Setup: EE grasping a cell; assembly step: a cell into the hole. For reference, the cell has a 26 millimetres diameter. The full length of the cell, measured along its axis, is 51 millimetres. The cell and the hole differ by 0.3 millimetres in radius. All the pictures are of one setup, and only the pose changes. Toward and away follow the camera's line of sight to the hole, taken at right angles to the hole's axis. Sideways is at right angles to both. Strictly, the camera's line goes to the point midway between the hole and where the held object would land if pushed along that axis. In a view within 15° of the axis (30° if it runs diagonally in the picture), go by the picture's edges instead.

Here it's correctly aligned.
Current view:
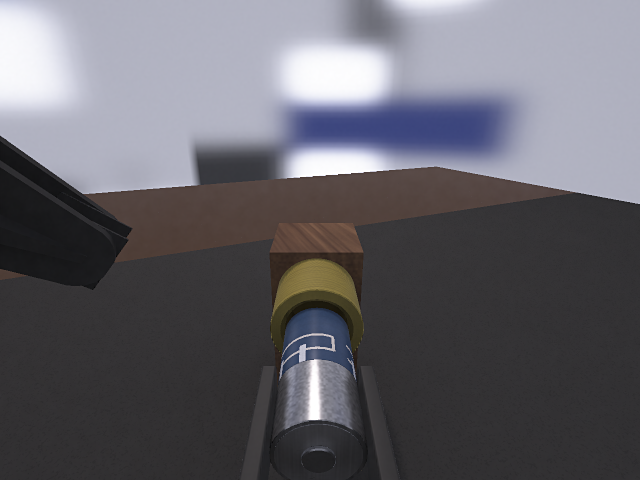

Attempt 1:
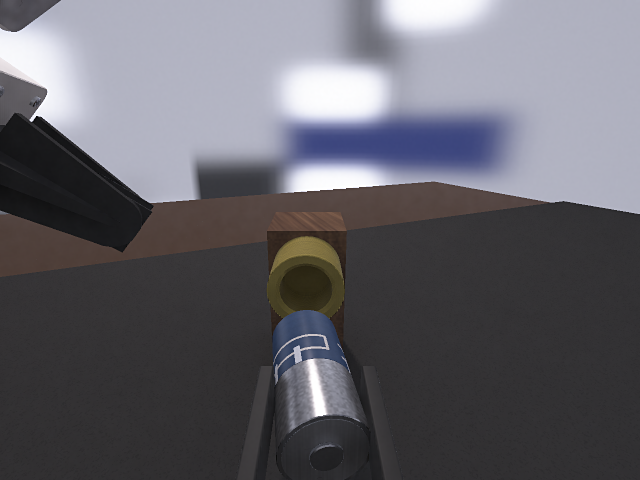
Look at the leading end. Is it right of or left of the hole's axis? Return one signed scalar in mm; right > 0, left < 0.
0
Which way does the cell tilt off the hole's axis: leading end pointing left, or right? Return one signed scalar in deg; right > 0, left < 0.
-8

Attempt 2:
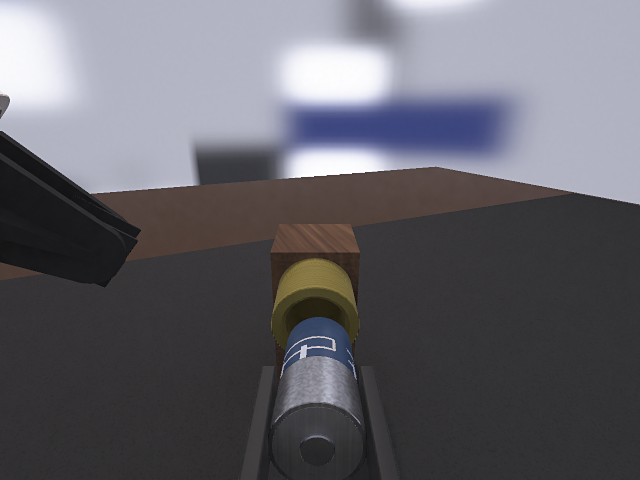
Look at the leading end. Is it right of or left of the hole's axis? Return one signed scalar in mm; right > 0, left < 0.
1
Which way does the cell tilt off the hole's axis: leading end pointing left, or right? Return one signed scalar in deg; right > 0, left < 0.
1

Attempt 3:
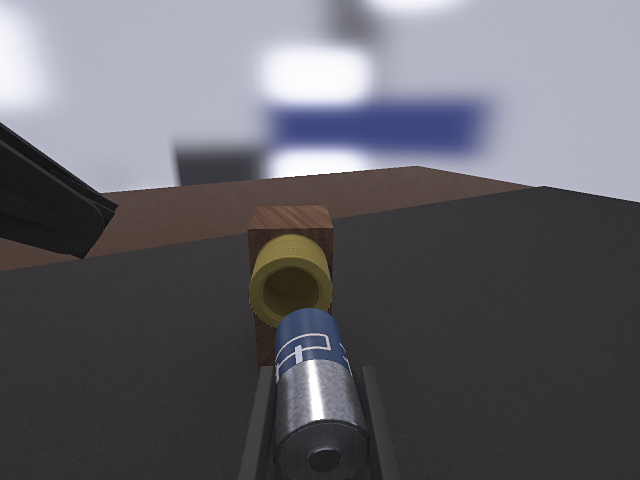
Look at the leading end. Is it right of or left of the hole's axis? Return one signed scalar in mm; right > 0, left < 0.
7
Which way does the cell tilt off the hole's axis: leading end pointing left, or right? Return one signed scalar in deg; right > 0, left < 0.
-3

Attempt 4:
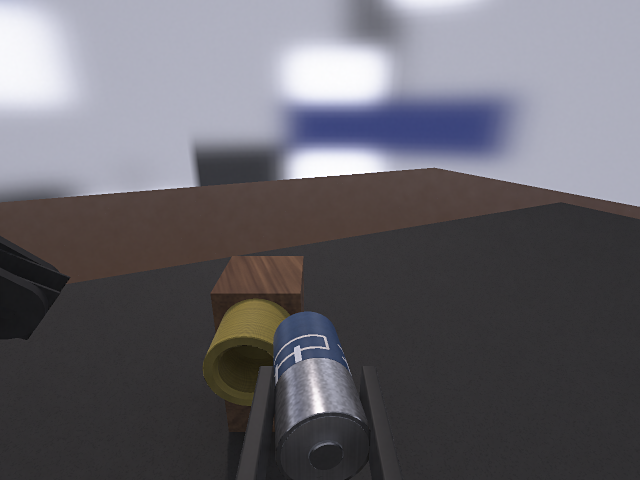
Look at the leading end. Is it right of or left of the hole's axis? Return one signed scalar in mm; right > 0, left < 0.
22
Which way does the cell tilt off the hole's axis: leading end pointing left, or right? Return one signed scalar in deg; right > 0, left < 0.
-7

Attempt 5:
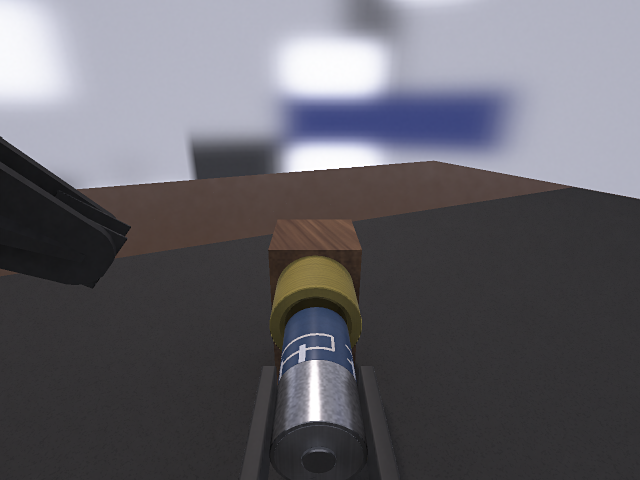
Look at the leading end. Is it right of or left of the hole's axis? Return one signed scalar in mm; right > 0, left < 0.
0
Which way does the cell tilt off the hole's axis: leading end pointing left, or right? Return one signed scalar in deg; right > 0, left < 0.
0

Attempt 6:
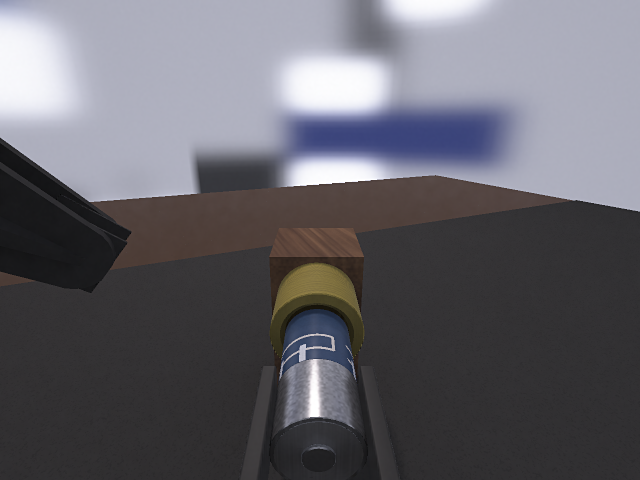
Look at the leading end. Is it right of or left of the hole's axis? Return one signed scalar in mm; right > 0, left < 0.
0
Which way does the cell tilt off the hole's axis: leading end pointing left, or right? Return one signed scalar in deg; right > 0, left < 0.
0

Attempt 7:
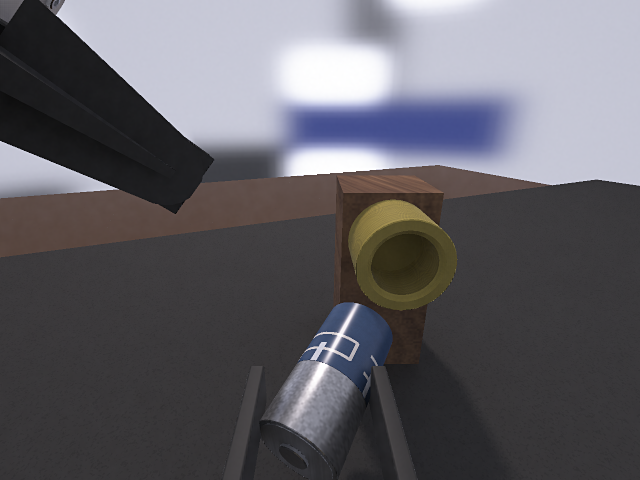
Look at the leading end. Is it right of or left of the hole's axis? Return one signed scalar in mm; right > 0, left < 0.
-25
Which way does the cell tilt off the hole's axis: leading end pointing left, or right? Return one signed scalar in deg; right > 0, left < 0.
31
